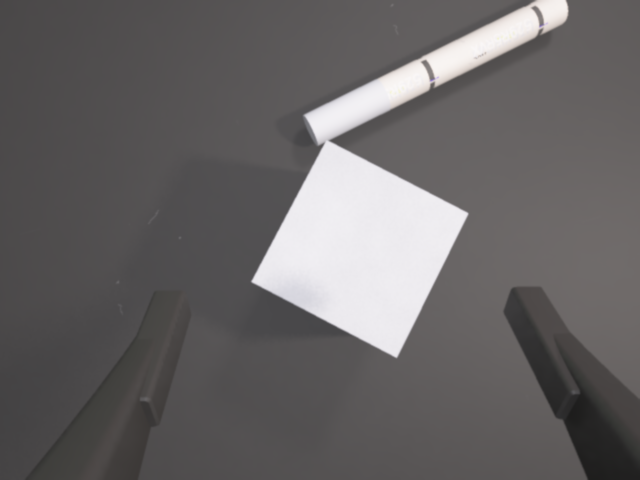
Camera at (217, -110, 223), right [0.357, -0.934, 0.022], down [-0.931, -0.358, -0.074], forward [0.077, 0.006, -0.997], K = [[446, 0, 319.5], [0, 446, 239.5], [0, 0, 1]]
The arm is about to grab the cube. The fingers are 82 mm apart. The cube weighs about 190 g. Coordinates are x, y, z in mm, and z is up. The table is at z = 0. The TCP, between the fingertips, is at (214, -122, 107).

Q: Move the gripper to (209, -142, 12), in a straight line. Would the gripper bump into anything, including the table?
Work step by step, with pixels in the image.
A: Path of the gripper's tip: (349, 301) to (366, 312)
Height above the table: 107 mm to 12 mm
Nothing is in the way.
Answer: No
